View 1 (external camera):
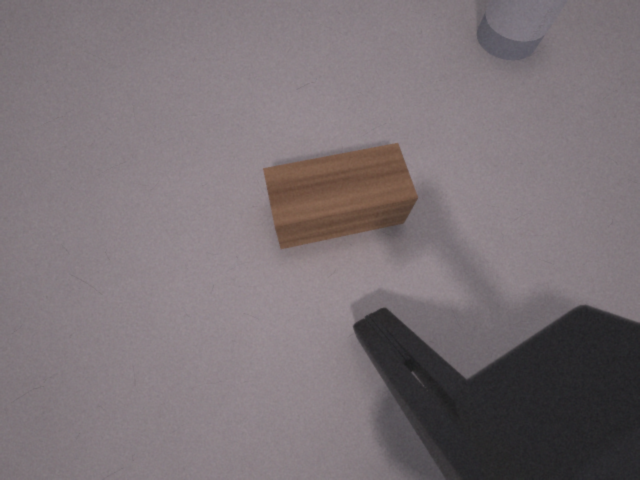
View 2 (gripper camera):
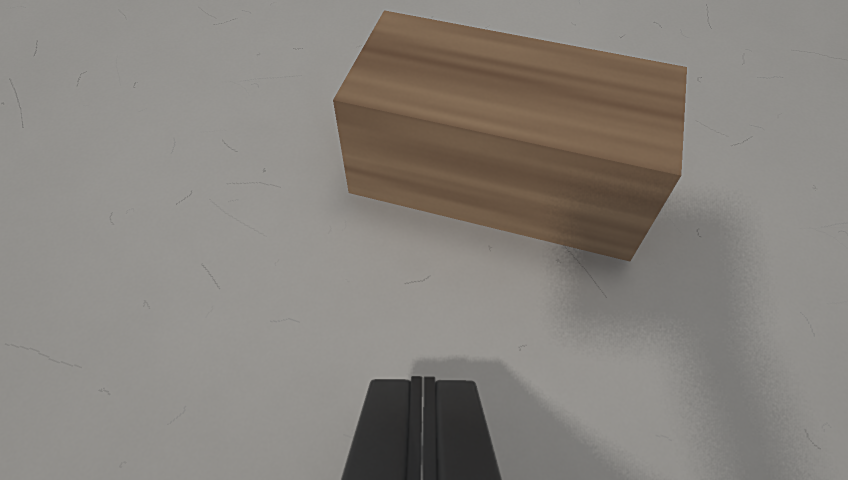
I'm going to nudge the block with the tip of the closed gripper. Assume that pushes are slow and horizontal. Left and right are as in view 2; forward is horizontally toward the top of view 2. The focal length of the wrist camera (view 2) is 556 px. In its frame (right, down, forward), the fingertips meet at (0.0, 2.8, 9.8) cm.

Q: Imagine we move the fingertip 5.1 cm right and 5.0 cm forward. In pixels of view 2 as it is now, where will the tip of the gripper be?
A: (646, 180)

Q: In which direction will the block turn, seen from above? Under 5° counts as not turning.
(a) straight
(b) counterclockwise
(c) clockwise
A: b

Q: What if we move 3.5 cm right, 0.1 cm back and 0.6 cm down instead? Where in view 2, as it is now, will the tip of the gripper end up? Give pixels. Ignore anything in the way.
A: (609, 413)

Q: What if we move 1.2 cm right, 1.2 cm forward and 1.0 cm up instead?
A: (494, 310)
